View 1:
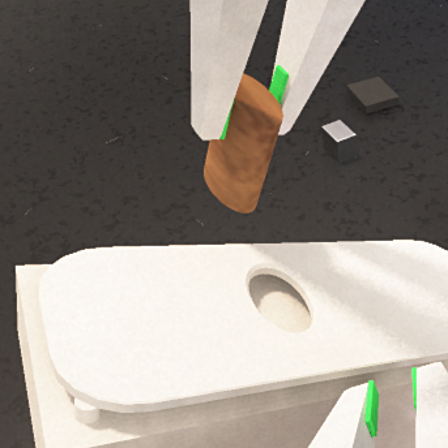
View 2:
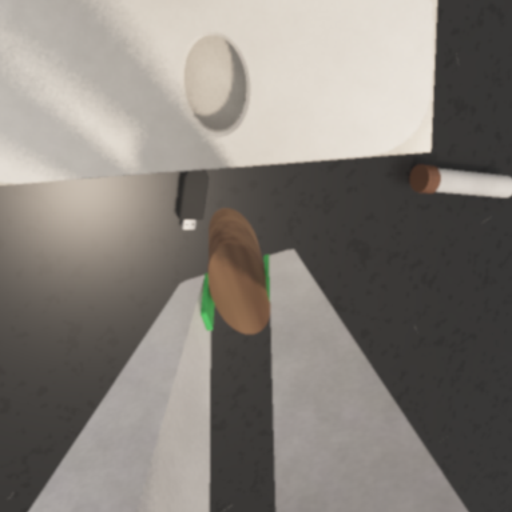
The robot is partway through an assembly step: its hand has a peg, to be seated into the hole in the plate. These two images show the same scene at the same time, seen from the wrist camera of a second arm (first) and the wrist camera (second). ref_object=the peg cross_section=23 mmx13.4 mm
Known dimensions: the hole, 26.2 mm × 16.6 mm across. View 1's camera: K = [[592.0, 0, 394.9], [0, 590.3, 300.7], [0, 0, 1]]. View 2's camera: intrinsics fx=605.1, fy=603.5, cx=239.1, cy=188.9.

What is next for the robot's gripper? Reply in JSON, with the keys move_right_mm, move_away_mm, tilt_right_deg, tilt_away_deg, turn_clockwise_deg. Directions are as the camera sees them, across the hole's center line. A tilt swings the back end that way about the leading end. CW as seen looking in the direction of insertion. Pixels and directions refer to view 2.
{"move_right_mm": -7.2, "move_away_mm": -44.4, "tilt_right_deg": -2, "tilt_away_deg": 10, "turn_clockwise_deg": 14}
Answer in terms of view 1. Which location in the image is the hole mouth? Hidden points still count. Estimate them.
[282, 296]
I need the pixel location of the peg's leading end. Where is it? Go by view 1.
[230, 186]
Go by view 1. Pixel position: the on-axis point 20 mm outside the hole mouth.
[300, 239]
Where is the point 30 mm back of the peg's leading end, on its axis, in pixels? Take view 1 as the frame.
[250, 107]
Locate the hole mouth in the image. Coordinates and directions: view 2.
[215, 86]
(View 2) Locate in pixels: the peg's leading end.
[234, 245]
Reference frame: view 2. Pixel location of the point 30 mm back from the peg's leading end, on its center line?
[239, 284]
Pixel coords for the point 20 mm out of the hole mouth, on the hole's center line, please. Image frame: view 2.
[212, 105]
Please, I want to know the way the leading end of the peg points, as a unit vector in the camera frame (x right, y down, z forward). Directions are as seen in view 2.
[-0.05, -0.22, 0.97]
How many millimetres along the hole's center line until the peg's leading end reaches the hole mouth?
4.9 mm
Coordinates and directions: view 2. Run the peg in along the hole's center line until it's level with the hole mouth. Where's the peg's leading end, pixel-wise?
[234, 237]
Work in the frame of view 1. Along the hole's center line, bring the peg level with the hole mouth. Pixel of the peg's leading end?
[227, 199]
